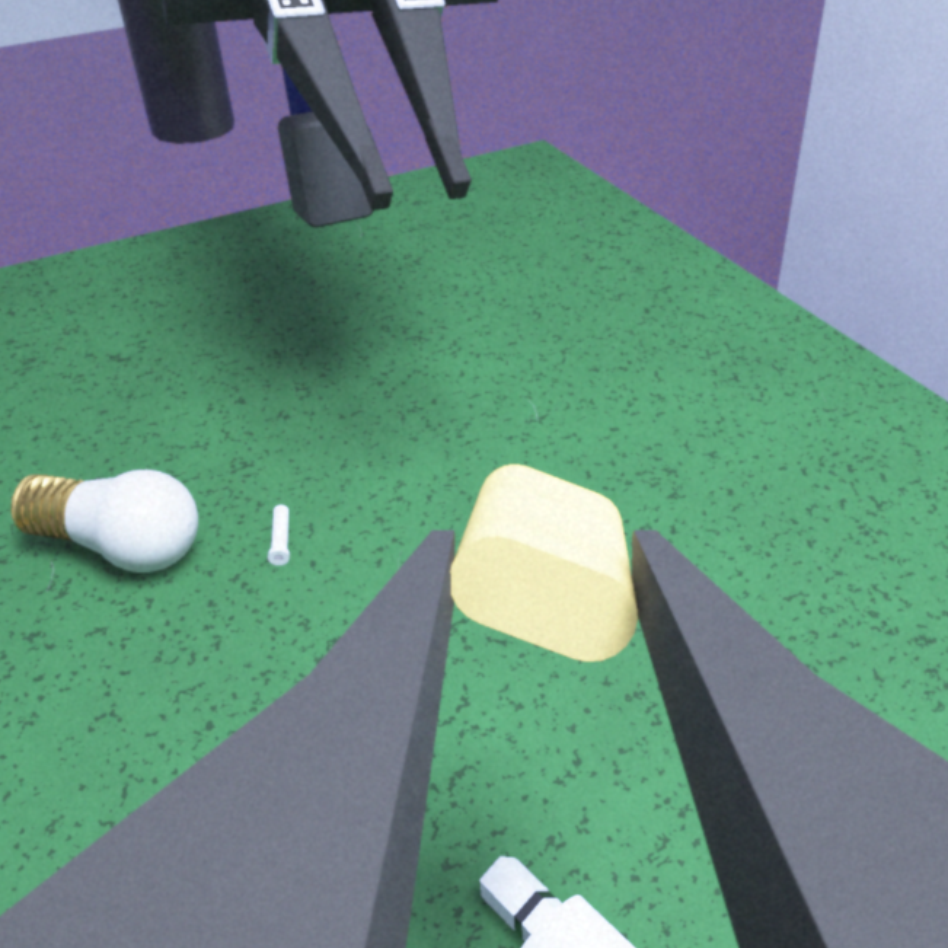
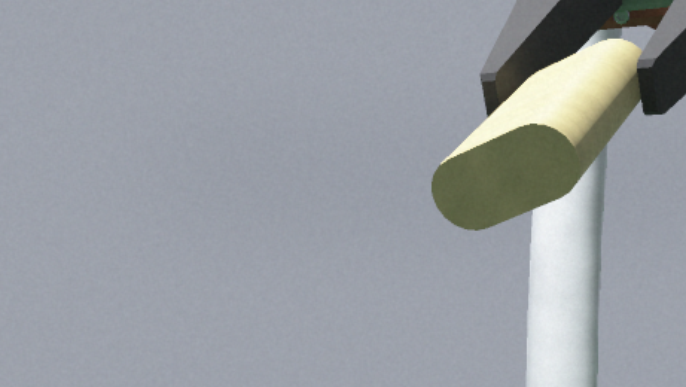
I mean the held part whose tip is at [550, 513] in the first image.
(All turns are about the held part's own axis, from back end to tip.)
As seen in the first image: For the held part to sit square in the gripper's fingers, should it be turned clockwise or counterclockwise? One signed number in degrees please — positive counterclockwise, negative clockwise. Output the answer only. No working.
20.6
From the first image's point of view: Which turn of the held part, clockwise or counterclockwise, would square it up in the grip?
Counterclockwise
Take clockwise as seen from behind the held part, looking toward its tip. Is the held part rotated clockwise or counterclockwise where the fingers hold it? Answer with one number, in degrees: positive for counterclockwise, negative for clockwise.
-20.6
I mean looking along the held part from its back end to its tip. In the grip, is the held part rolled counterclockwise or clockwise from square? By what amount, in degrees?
20.6° clockwise
